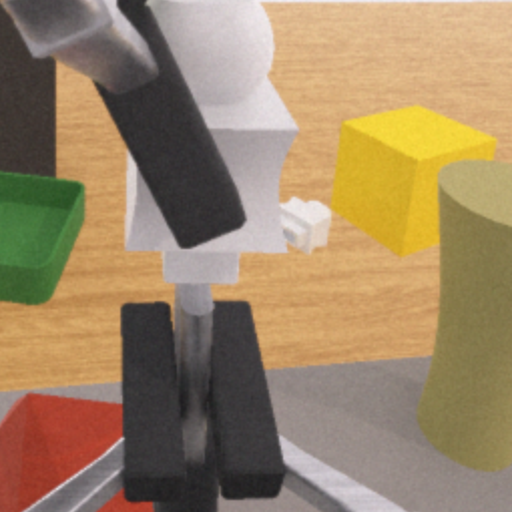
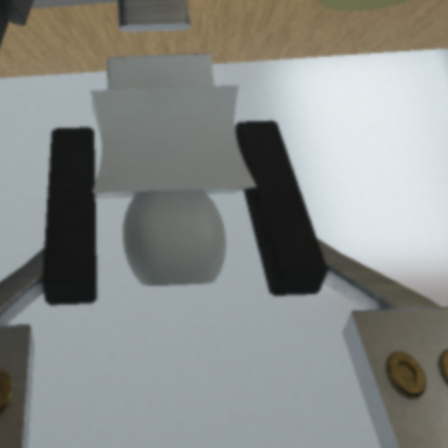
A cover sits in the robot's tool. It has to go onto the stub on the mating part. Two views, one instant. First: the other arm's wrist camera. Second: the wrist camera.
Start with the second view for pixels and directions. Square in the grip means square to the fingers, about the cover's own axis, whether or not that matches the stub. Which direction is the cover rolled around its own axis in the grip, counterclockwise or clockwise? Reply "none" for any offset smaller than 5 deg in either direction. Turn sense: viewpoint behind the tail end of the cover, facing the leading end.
none
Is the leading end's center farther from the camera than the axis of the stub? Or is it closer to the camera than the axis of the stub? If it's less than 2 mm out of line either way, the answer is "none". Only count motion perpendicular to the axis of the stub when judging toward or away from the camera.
none
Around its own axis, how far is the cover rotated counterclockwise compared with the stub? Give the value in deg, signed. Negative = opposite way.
0
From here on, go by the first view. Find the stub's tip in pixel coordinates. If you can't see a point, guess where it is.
[193, 278]
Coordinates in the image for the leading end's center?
[193, 237]
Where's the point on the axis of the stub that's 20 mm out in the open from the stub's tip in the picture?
[198, 173]
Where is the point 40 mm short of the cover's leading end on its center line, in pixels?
[204, 4]
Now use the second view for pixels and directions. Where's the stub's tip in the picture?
[154, 27]
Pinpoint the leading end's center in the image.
[157, 61]
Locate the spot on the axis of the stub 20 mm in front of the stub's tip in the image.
[162, 115]
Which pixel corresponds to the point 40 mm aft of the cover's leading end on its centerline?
[175, 270]
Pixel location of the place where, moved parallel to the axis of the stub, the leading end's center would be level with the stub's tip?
[154, 27]
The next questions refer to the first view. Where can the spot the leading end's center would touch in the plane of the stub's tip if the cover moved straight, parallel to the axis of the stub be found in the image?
[191, 279]
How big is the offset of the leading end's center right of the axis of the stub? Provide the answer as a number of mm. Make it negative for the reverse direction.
-0.3
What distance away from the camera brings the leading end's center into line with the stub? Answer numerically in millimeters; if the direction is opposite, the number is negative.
+0.3
